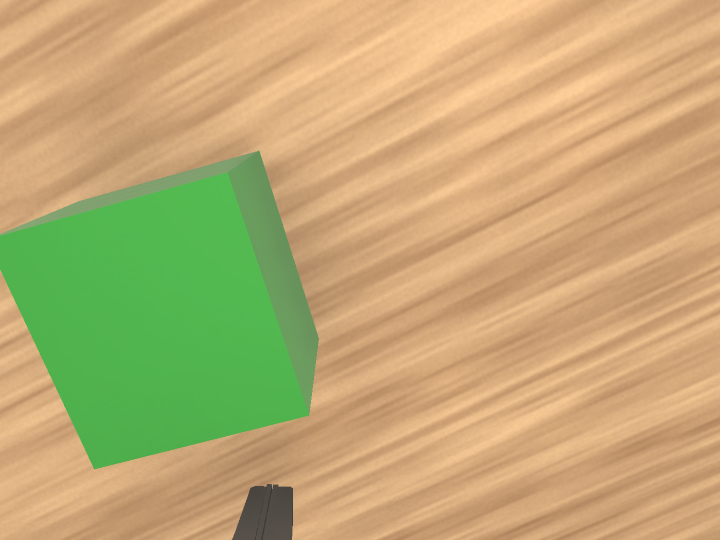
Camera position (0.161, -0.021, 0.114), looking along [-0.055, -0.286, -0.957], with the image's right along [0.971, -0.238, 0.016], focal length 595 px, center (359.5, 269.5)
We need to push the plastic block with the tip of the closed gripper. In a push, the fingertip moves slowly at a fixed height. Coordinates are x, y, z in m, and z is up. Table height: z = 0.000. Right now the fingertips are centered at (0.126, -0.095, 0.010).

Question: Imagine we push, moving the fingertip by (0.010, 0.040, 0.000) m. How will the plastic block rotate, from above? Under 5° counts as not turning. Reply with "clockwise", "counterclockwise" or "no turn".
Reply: counterclockwise

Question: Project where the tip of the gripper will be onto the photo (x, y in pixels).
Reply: (263, 309)

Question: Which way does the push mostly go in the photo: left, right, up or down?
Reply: up

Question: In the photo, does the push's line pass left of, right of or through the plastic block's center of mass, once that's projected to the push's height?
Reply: Right of it
